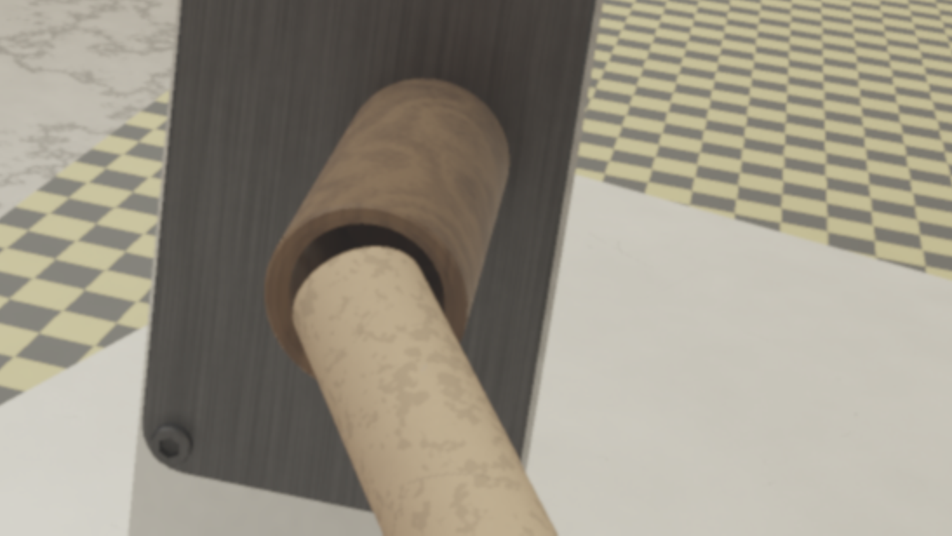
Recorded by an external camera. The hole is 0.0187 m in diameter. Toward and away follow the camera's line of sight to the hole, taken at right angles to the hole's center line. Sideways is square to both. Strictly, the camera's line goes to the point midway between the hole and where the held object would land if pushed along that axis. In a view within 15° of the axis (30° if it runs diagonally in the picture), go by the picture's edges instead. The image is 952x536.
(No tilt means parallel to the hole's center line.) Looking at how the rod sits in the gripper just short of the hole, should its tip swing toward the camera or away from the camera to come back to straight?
Its tip should swing 10.0° away from the camera.

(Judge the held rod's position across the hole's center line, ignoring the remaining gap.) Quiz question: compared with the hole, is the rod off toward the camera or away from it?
Toward it

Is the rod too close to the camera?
Yes.

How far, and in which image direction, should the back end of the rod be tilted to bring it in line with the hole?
33.3° to the left

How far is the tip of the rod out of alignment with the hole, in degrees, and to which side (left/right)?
33.3 degrees, left
